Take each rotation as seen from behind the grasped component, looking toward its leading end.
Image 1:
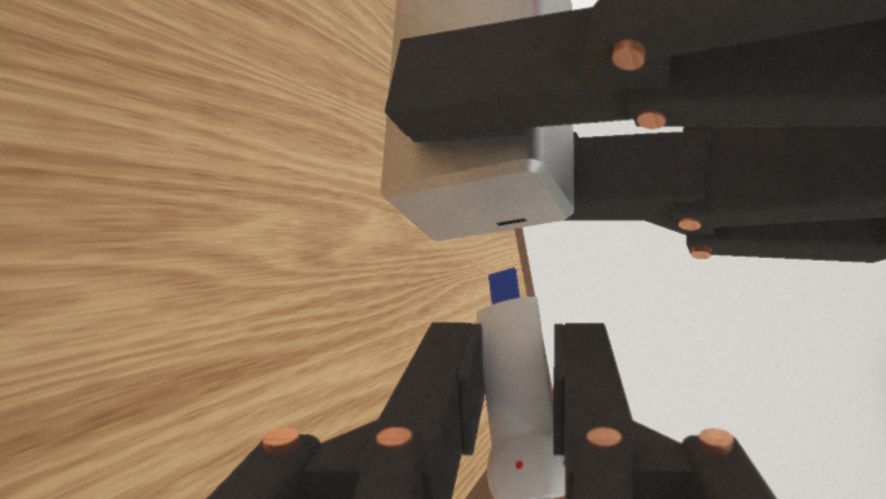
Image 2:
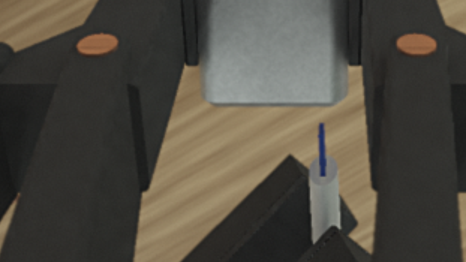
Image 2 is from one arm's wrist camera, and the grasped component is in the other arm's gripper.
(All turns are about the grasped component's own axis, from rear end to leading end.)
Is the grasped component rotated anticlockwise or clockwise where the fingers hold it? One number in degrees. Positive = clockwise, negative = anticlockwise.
-21
